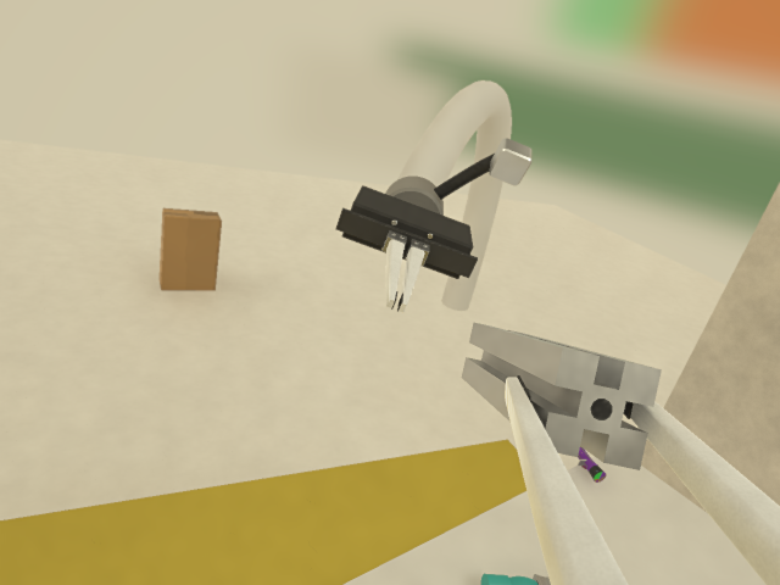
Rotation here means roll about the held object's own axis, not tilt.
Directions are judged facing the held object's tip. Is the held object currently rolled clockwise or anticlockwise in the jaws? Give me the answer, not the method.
anticlockwise
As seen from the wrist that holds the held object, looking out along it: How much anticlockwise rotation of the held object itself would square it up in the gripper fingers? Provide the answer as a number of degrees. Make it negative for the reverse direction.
11
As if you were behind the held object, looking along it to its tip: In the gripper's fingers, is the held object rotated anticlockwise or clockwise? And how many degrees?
11° clockwise
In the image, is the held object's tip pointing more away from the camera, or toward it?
away
